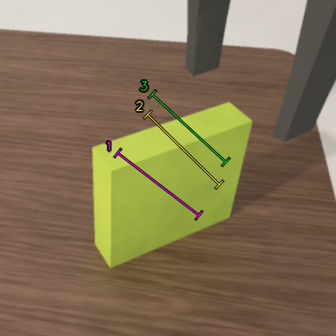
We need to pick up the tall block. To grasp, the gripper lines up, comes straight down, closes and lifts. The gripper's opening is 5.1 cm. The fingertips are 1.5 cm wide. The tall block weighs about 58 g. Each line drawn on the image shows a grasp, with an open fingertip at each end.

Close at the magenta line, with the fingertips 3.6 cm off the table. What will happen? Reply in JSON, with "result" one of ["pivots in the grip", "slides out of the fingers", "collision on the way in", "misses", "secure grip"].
{"result": "secure grip"}
